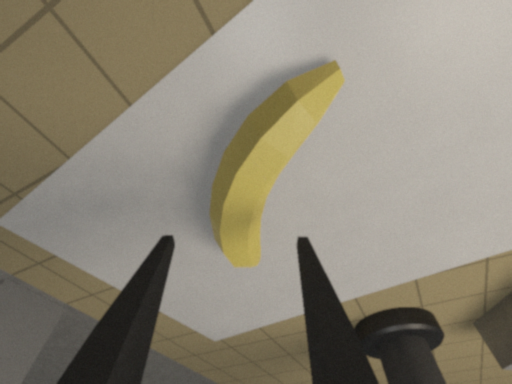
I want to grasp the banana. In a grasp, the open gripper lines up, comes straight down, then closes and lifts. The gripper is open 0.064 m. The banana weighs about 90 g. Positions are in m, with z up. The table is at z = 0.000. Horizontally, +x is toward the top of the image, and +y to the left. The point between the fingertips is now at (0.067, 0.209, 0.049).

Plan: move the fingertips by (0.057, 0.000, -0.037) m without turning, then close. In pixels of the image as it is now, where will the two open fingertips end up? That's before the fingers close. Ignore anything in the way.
(170, 104) and (300, 105)

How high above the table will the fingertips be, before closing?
0.012 m

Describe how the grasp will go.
A finger hits the banana on the way in.
